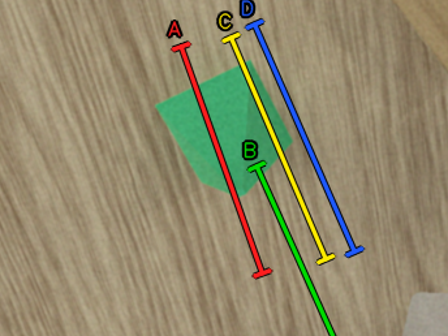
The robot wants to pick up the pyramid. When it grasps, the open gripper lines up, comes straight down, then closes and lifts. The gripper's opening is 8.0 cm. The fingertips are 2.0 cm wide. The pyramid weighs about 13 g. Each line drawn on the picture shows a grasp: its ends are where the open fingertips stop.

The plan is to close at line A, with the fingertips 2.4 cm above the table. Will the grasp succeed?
Yes.
